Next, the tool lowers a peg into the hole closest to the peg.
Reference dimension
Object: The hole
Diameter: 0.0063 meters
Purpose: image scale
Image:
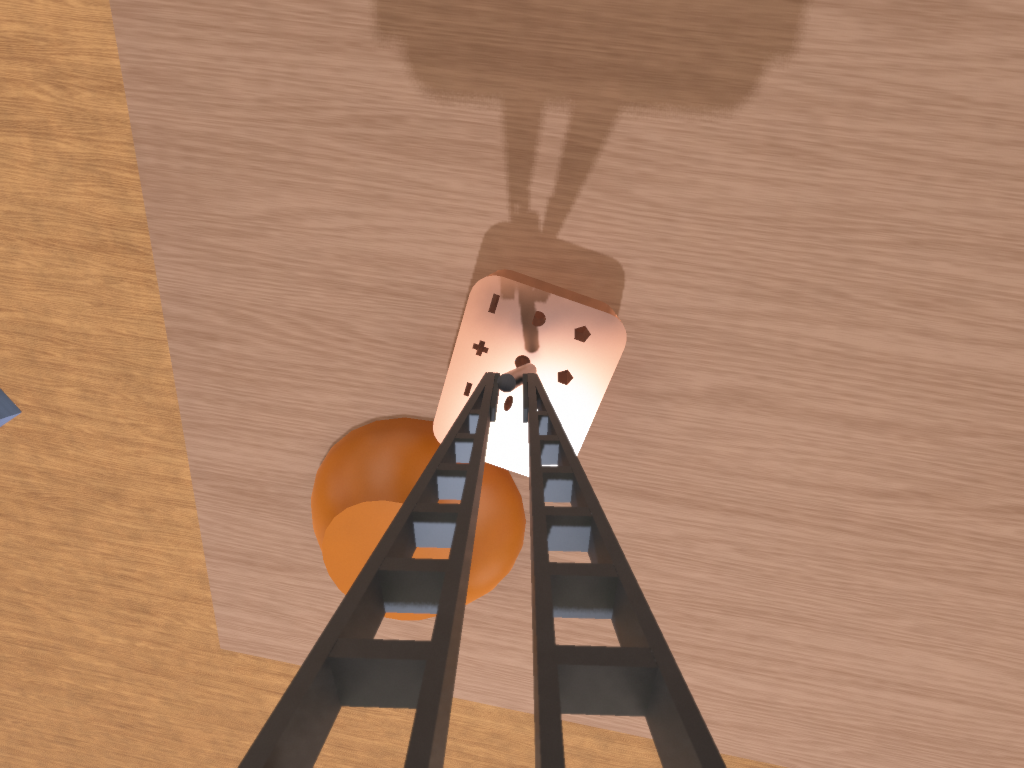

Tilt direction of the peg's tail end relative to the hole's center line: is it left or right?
left
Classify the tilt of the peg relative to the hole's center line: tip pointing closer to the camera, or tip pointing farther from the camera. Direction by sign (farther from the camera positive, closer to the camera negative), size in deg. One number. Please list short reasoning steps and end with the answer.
Tip at [529, 370]
30 mm back along its center line: [510, 380]
If it were straight, that would be at [522, 399]
The difference has a component of 14.2 px closer to the camera
At about 2.95 px/mm, that's 14.2 / 2.95 = 4.8 mm
Its tail end leans asin(4.8 / 30) = 9° that way, so its tip points farther from the camera
So: 9
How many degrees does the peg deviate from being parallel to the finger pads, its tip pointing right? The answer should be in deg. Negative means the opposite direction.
13
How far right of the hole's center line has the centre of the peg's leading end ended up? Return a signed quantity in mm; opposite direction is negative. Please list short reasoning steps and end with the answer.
Tip at [529, 370], hole at [522, 362]
Gap along the axis ≈ 11.0 mm
Pushed straight in, it lands at [531, 362]
Its miss has a component of 8.2 px right
Scale that way ≈ 2.44 px/mm
Offset = 8.2 / 2.44 = 3.4 mm
So: 3.4
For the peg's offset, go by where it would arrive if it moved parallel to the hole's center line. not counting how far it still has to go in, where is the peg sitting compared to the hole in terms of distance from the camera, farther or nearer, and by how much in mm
nearer, 1.1 mm
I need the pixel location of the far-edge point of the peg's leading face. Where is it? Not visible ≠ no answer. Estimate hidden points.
[526, 378]
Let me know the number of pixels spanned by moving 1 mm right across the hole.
2.4
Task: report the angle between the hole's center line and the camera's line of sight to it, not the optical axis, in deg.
17
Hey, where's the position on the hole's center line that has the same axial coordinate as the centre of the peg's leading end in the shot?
[520, 371]
